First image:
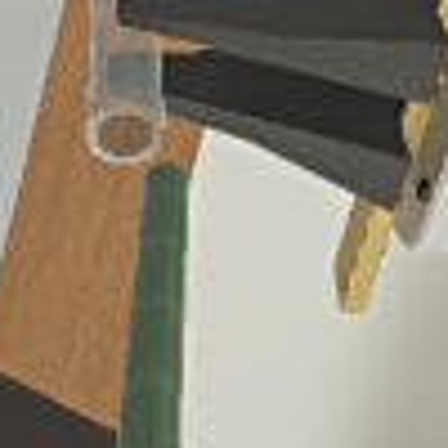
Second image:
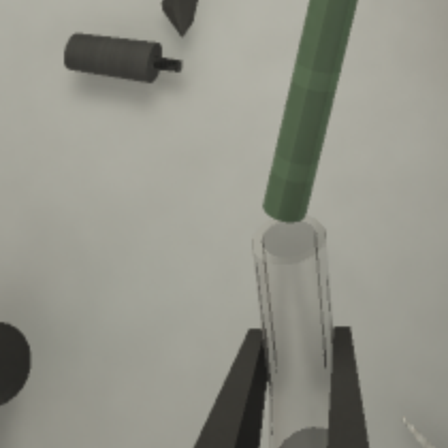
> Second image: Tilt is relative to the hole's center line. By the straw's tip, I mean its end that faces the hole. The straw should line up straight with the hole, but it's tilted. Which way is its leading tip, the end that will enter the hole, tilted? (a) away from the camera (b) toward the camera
b

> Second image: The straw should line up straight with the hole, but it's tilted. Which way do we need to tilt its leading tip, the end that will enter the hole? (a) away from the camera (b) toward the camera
a

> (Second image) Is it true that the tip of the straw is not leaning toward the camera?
No

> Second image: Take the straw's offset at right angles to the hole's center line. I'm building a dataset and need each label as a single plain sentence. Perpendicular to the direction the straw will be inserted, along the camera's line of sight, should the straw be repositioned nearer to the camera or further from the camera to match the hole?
It should be repositioned further from the camera.

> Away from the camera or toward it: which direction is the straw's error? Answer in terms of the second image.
Toward the camera.

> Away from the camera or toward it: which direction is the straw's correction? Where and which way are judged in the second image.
Away from the camera.

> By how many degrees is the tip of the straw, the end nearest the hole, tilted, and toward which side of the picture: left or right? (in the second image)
17° to the left

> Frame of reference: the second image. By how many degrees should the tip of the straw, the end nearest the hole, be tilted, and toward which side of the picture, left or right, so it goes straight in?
17° to the right
